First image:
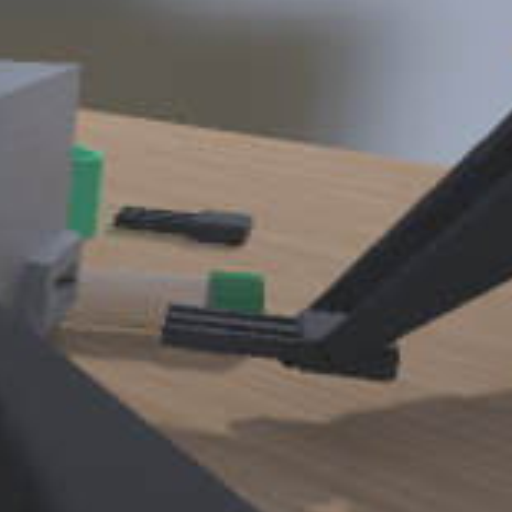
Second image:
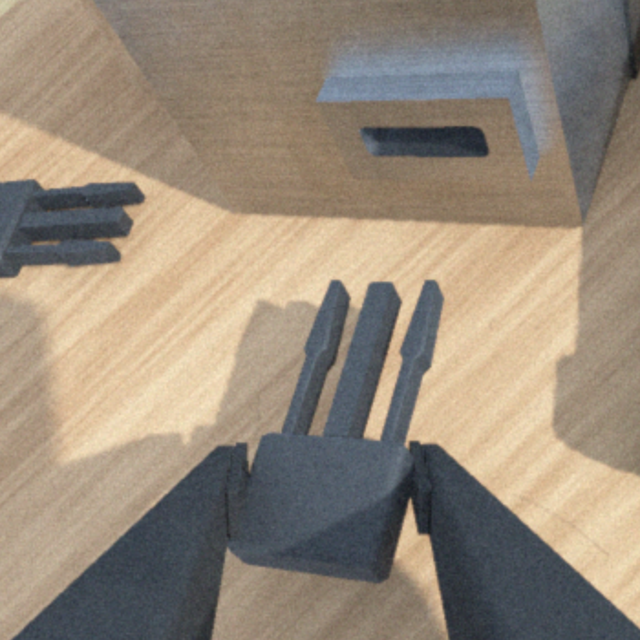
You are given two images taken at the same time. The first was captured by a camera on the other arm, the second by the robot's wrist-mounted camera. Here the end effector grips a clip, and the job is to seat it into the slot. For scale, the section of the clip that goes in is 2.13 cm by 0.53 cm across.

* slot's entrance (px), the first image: (64, 282)
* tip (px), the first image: (164, 324)
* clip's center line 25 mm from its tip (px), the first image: (274, 336)
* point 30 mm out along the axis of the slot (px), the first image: (187, 299)
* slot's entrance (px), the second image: (423, 142)
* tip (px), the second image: (386, 289)
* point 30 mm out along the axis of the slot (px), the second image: (365, 286)
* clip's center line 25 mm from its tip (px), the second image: (347, 419)
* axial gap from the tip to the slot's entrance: 25 mm
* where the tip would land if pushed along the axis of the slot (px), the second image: (432, 171)
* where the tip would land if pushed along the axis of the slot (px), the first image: (61, 309)

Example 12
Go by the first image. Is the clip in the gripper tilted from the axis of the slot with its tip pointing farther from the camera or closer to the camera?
closer

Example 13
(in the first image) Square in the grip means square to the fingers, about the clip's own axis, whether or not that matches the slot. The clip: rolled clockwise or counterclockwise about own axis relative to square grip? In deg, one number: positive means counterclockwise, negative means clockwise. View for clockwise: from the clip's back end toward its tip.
+22.1

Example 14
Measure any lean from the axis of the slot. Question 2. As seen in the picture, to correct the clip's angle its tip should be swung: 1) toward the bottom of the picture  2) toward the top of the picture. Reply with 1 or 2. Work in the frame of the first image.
2

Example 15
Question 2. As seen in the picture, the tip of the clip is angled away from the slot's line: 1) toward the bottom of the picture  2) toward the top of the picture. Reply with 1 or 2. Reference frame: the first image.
1

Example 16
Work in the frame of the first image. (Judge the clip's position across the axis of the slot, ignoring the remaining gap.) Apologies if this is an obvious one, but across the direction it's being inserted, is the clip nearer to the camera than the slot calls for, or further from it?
further

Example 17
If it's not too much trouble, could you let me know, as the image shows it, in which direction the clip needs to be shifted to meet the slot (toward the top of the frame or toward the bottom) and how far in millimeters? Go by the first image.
Toward the top of the frame, 7 mm

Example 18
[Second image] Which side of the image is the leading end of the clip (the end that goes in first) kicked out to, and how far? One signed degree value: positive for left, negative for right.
4.1°
